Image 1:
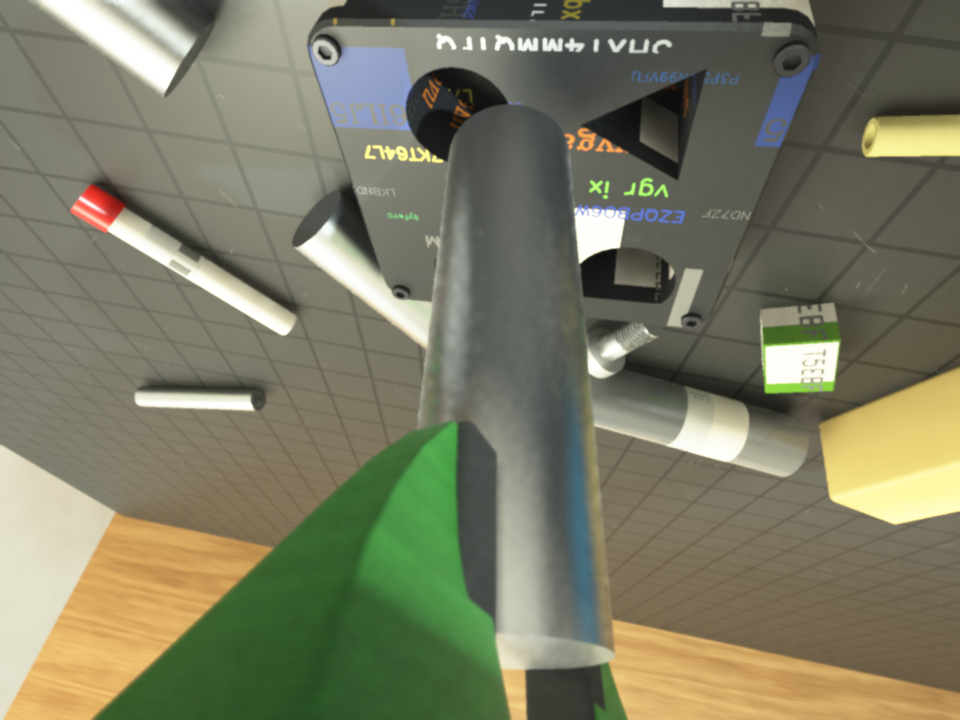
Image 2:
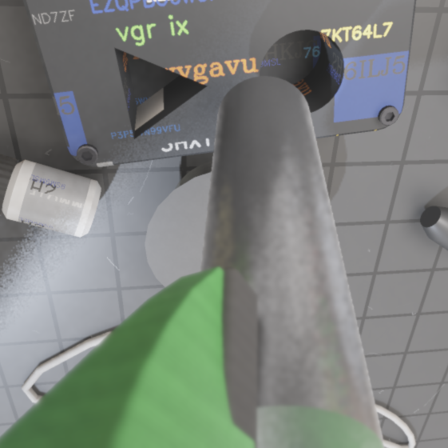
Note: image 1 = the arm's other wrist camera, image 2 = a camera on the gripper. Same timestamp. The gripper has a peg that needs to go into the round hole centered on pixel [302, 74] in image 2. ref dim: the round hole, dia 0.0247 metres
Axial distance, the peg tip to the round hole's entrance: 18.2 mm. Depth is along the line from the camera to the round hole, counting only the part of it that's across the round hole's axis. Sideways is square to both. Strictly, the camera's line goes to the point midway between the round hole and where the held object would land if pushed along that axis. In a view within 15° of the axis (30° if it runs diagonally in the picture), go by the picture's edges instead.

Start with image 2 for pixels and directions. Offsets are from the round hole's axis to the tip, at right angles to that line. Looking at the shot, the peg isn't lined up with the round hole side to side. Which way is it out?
Left

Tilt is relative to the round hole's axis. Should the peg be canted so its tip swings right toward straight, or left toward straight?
Left

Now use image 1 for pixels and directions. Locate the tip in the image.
(509, 160)

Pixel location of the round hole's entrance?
(459, 120)

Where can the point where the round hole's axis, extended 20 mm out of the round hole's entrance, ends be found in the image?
(438, 179)

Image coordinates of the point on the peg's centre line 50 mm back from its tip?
(506, 370)

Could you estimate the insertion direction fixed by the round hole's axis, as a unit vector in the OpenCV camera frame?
[0.19, -0.83, 0.53]

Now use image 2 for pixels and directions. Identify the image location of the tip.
(263, 120)

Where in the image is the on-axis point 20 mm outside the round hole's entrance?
(321, 100)

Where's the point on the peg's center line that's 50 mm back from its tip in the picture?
(270, 251)

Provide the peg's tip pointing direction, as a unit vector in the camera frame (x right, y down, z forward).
[0.01, -0.60, 0.80]

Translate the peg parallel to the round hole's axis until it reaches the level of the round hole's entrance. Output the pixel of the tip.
(252, 94)

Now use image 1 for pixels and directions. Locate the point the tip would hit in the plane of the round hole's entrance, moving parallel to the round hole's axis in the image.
(522, 105)
